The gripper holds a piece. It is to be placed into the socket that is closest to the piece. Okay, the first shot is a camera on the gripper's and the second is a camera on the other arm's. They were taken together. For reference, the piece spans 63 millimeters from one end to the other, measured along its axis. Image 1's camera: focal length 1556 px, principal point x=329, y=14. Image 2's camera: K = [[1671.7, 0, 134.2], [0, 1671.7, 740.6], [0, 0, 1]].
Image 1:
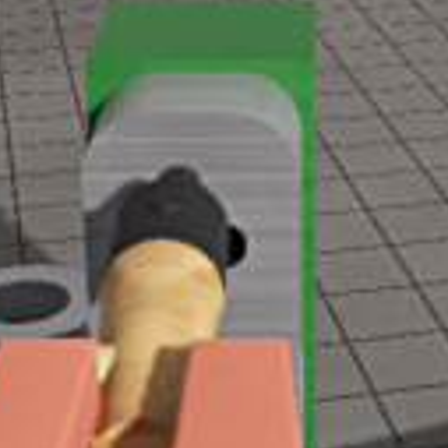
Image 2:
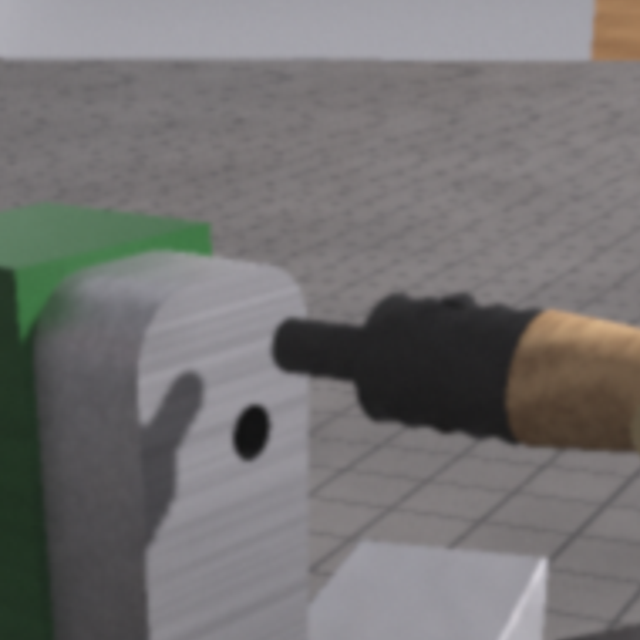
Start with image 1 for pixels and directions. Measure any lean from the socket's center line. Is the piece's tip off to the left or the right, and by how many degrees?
The left, 2°
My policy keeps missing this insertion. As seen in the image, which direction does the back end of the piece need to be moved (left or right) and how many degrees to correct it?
Left, 2 degrees
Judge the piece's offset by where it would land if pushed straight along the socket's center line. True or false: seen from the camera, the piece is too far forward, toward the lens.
True
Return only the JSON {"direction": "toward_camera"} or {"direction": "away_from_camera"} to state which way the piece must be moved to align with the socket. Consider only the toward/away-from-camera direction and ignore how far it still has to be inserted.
{"direction": "away_from_camera"}
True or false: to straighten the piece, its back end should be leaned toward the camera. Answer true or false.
false
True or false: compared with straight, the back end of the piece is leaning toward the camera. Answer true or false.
true
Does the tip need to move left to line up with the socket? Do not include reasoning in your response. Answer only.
No
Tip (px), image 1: x=178, y=186
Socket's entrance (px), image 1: x=222, y=245
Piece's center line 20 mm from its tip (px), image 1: x=166, y=270
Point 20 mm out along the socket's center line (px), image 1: x=208, y=335
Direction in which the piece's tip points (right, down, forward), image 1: [-0.04, -0.27, 0.96]
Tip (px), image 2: x=287, y=344
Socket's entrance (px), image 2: x=251, y=432
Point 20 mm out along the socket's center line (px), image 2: x=423, y=471
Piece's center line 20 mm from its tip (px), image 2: x=483, y=371
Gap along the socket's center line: 8 mm
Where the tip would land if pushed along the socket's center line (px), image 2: x=223, y=333
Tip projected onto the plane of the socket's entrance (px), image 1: x=185, y=158
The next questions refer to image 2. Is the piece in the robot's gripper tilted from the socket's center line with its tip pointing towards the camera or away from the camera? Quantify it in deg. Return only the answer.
2 deg towards
